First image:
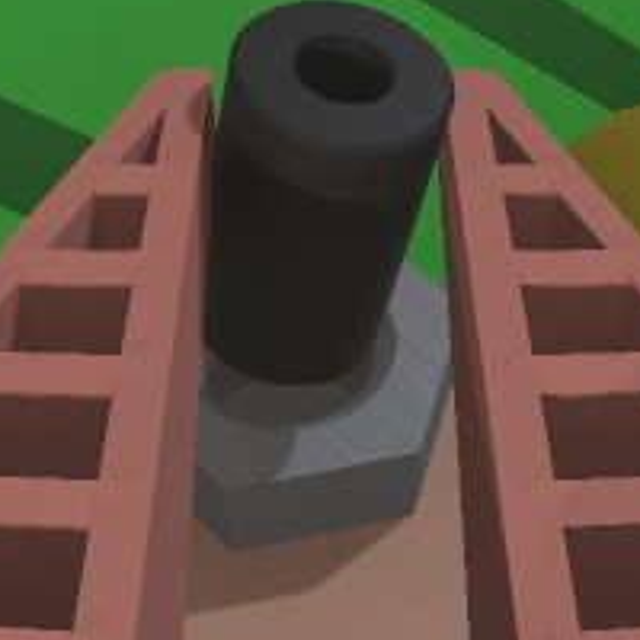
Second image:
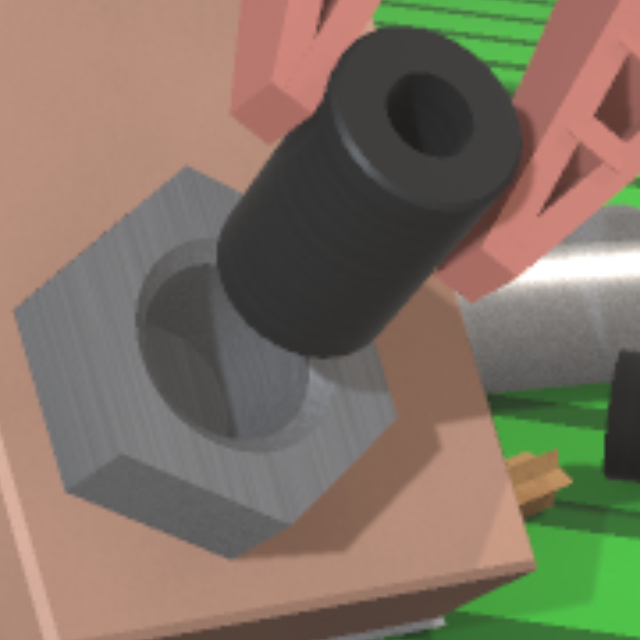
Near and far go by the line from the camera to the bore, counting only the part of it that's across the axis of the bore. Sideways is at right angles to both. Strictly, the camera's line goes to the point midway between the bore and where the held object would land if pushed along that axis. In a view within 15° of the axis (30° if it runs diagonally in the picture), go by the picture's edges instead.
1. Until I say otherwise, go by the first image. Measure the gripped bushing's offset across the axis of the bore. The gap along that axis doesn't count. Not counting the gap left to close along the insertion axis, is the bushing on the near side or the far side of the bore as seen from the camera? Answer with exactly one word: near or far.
near
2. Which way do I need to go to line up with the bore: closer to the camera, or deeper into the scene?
Deeper into the scene.
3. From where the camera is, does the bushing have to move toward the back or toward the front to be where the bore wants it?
back
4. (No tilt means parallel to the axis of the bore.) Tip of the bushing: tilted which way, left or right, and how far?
10° to the left
